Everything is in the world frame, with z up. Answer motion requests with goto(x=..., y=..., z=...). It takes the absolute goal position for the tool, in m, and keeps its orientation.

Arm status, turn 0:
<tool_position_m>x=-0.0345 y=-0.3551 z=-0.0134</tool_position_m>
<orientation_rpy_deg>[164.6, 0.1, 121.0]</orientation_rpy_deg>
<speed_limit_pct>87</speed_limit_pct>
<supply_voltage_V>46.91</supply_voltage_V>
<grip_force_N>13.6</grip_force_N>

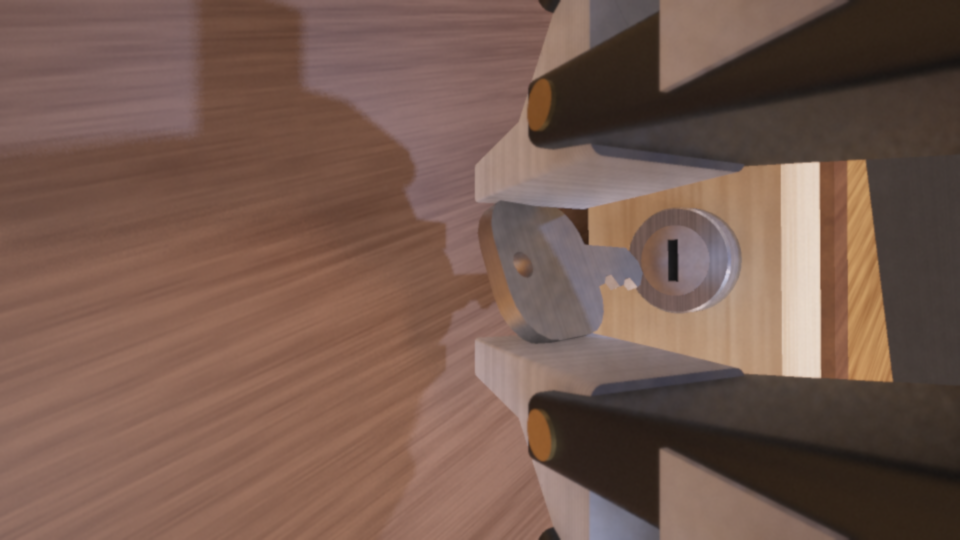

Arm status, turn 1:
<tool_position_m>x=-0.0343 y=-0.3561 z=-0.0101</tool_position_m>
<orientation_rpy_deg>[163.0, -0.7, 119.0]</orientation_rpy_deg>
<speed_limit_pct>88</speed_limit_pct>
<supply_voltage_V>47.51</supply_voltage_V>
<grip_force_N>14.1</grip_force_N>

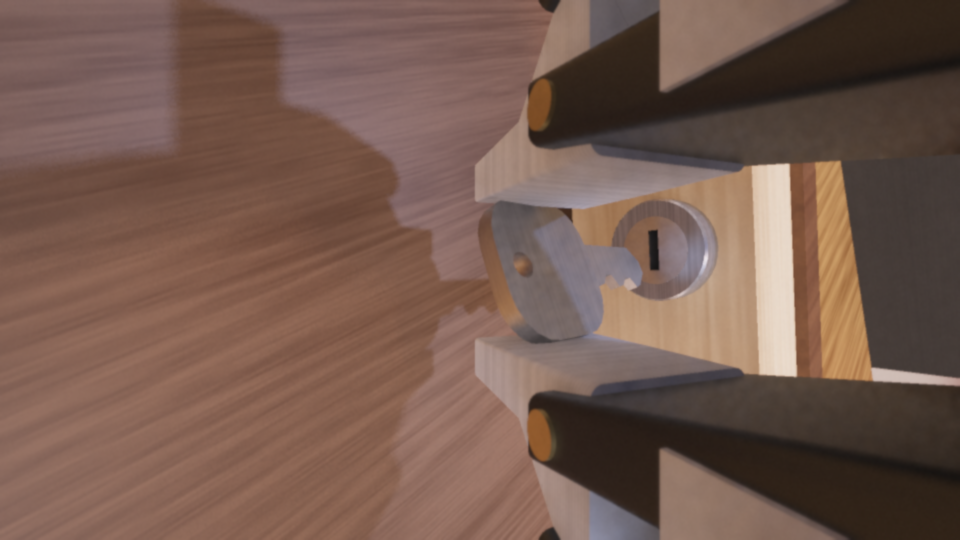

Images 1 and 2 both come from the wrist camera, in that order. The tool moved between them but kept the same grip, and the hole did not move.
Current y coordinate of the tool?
-0.3561
